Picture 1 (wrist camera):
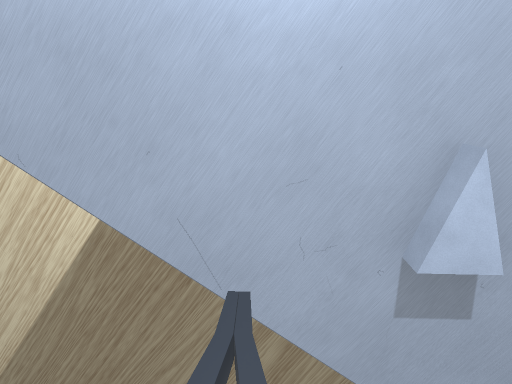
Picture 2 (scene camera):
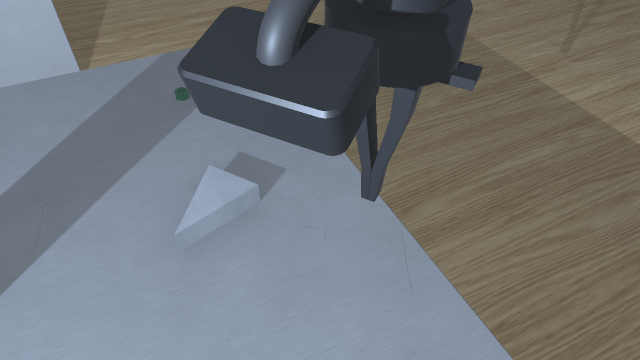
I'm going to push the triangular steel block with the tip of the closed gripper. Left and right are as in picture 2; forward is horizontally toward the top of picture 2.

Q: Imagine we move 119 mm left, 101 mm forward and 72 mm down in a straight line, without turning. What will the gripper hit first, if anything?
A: Nothing
